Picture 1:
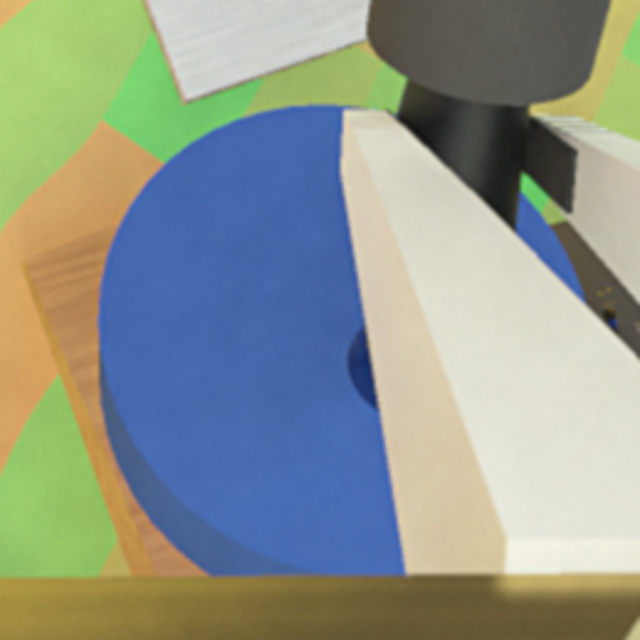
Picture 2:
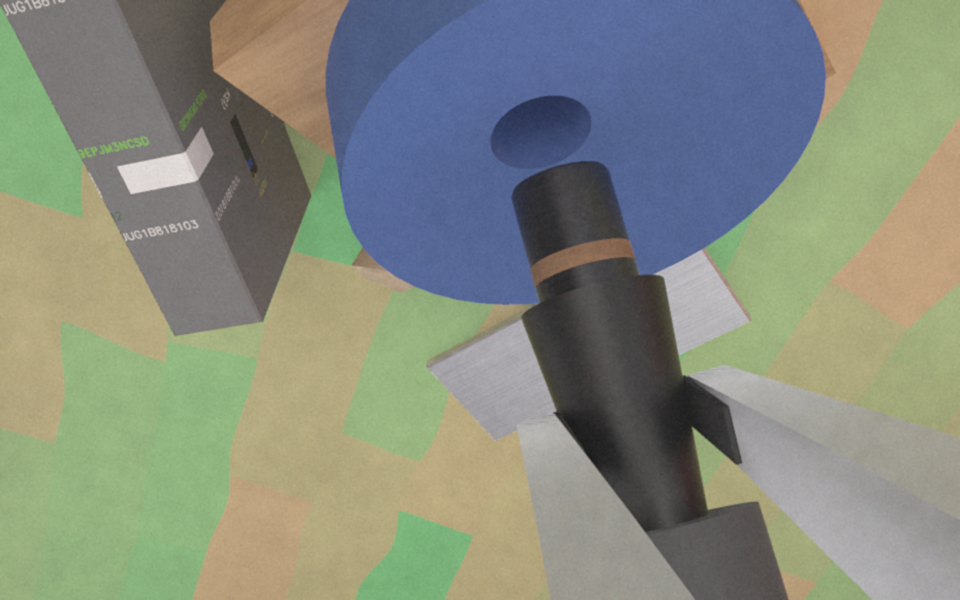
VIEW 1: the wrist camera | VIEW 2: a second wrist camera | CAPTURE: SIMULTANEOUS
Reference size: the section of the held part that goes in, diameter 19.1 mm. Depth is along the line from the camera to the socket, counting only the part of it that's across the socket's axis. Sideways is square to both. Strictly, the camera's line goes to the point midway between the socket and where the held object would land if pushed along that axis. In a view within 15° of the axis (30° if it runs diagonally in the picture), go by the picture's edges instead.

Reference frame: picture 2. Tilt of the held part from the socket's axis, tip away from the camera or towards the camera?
towards

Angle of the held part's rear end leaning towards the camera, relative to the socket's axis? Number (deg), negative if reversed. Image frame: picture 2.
-20

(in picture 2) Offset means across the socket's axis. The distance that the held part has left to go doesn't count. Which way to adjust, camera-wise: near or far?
Far.

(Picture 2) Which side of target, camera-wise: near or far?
Near.

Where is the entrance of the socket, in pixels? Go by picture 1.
[398, 365]

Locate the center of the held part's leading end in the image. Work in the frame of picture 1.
[414, 345]

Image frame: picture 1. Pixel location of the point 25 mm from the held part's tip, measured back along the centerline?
[436, 241]

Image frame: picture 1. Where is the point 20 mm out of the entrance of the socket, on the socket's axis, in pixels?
[421, 321]

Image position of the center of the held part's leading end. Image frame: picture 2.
[558, 181]

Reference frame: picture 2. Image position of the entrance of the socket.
[541, 133]

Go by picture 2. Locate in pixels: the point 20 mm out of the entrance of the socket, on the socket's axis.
[565, 211]

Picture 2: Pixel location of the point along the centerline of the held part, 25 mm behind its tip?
[594, 306]

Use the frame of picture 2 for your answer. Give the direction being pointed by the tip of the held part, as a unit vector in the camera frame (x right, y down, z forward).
[-0.24, -0.95, 0.21]

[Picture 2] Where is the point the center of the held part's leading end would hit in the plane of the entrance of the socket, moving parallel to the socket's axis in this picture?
[541, 126]

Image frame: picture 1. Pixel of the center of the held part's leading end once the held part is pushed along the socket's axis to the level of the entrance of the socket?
[398, 376]
